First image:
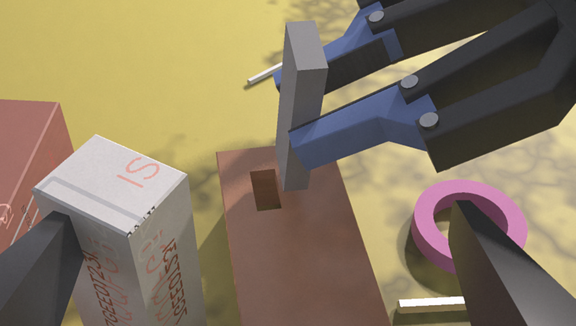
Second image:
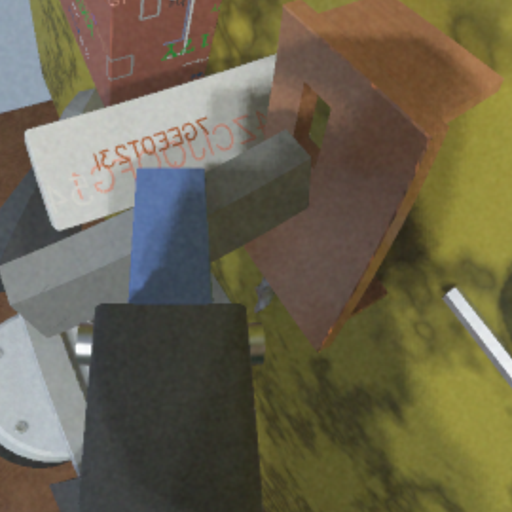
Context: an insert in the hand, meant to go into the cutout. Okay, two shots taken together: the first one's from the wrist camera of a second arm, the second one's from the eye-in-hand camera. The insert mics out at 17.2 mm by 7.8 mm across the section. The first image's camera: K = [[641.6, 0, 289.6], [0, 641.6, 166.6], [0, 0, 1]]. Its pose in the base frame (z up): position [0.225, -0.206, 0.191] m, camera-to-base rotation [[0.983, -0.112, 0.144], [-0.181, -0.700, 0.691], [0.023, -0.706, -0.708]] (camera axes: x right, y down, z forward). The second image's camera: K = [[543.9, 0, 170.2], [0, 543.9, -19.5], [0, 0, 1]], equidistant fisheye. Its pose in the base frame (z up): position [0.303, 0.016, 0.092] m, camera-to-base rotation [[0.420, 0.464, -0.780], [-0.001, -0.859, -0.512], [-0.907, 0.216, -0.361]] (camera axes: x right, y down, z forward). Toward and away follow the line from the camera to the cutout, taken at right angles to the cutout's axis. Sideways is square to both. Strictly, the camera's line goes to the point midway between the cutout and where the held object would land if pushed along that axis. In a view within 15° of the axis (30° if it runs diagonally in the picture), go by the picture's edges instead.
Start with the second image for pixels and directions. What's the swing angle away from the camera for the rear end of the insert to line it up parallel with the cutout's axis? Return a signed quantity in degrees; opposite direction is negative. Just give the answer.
-8

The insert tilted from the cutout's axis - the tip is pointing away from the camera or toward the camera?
Toward

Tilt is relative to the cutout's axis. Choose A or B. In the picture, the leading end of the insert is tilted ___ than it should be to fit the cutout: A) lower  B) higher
B

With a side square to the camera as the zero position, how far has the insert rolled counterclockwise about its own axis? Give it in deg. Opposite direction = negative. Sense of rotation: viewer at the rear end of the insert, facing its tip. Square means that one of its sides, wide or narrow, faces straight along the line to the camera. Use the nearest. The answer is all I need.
29

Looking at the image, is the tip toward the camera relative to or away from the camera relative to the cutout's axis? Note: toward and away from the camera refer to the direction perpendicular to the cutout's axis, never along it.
Toward

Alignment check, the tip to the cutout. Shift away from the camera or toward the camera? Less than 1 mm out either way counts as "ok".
Away

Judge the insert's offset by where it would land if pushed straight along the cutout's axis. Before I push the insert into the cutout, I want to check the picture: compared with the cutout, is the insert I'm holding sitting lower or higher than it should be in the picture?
lower

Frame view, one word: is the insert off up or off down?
down

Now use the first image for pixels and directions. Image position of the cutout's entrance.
x=266, y=189

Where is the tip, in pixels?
x=291, y=168

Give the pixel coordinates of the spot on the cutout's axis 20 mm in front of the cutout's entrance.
x=266, y=145

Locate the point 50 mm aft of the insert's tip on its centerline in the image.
x=304, y=58

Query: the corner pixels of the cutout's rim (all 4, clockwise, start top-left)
x=249, y=171, x=274, y=168, x=284, y=208, x=257, y=211

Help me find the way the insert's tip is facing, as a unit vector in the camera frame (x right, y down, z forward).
[-0.07, 0.57, 0.82]

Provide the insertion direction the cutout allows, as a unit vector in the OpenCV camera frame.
[-0.02, 0.71, 0.71]

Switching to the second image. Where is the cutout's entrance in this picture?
x=310, y=127

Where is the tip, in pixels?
x=297, y=170

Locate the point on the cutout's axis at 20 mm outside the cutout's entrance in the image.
x=223, y=162

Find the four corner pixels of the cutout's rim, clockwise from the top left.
x=304, y=81, x=331, y=108, x=314, y=170, x=291, y=143

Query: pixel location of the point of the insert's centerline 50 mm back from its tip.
x=49, y=294

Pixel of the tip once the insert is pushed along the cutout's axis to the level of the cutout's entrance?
x=333, y=153

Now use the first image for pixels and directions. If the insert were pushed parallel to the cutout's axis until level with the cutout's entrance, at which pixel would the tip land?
x=290, y=186

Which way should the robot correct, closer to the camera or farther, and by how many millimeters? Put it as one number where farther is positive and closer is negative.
-1.4 mm

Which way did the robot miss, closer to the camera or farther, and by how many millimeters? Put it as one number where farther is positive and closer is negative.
+1.4 mm

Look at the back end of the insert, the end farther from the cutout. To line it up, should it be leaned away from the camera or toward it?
Away
